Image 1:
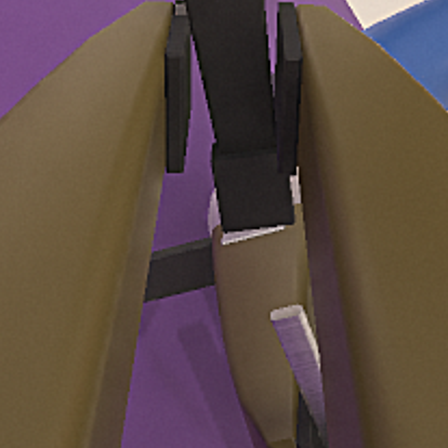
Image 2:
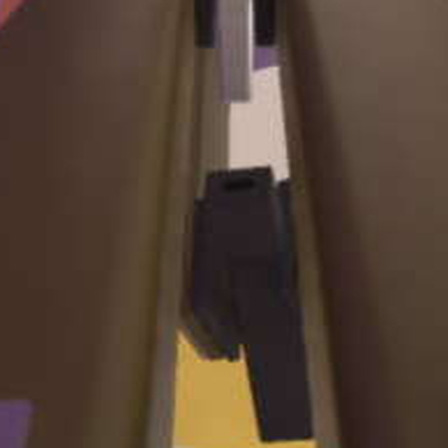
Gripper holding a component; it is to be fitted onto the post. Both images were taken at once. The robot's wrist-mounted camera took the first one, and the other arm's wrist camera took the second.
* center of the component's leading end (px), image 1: (258, 218)
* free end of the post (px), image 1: (286, 312)
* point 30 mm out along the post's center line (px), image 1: (221, 152)
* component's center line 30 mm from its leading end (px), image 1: (229, 26)
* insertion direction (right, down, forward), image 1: [0.32, 0.85, 0.42]
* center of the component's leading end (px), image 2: (237, 184)
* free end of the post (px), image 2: (236, 97)
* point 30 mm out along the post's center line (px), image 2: (238, 208)
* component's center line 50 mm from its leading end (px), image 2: (287, 391)
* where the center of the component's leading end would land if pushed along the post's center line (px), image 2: (236, 133)
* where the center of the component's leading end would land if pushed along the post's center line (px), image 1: (284, 281)
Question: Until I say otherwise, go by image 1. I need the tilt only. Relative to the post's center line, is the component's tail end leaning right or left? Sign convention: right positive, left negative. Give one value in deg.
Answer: 12
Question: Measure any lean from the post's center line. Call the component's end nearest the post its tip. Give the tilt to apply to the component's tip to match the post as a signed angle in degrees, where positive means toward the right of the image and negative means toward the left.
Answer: +12°
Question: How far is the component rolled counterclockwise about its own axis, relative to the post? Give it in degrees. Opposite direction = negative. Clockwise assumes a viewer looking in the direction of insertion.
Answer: 3
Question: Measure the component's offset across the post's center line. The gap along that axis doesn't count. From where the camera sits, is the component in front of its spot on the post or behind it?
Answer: behind
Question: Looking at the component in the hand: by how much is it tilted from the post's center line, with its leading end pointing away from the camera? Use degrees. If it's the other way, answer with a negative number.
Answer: -10
